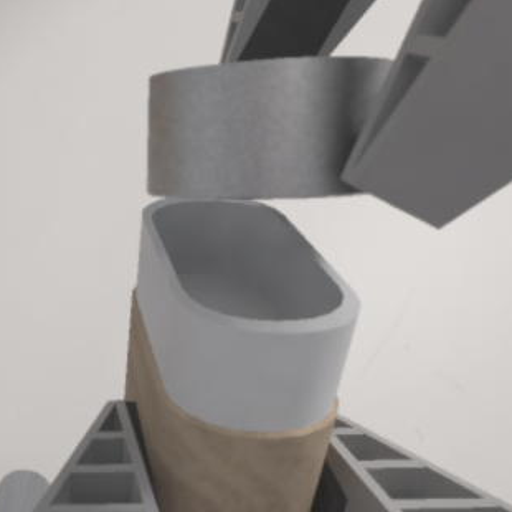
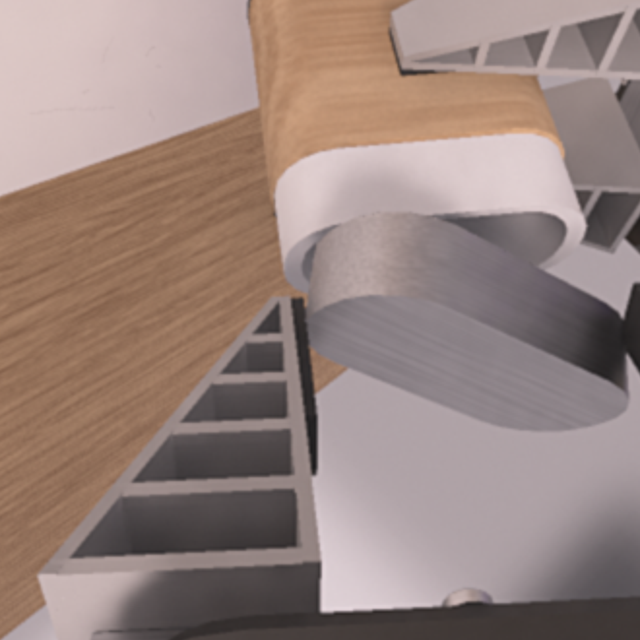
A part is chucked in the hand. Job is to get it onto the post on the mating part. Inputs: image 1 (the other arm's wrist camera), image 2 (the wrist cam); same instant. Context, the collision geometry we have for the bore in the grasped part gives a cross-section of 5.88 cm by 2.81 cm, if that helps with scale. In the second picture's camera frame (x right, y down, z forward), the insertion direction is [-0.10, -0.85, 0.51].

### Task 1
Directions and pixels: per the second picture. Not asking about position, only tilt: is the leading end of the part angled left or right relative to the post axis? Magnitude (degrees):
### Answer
Right, 15°
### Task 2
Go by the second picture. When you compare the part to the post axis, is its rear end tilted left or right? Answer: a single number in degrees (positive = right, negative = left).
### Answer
-15
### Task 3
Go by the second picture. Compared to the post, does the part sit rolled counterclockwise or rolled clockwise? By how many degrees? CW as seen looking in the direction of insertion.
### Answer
Clockwise, 31°
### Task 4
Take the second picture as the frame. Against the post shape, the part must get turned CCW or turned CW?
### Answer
CCW
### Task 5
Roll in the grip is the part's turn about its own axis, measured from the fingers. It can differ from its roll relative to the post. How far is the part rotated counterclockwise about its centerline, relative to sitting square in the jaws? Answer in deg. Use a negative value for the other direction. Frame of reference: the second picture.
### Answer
-31
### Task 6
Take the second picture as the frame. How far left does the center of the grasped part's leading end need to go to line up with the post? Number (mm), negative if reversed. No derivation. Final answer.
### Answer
4.9
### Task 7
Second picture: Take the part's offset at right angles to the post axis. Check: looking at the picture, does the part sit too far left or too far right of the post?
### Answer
Too far right
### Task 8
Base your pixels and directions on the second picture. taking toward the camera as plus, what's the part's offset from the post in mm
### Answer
+3.5 mm
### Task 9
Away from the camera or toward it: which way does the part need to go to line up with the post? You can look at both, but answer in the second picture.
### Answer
away
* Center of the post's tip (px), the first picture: [235, 249]
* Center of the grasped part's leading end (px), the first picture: [283, 185]
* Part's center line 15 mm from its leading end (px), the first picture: [292, 81]
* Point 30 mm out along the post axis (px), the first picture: [266, 57]
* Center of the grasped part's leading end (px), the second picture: [471, 294]
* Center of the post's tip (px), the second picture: [433, 254]
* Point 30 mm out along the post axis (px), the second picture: [468, 400]
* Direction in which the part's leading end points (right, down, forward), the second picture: [0.16, -0.86, 0.49]
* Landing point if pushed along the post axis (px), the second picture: [456, 238]
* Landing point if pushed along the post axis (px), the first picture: [270, 257]
